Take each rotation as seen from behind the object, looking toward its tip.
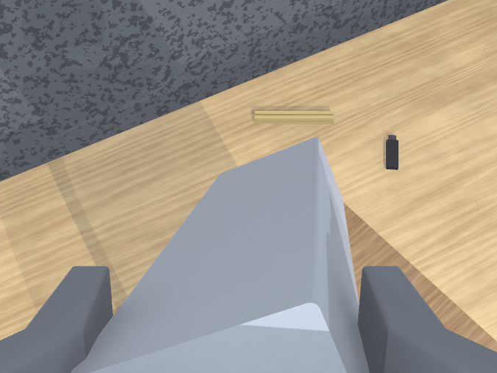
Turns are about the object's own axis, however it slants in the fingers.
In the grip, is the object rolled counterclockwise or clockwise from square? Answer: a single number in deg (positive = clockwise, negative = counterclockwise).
-23
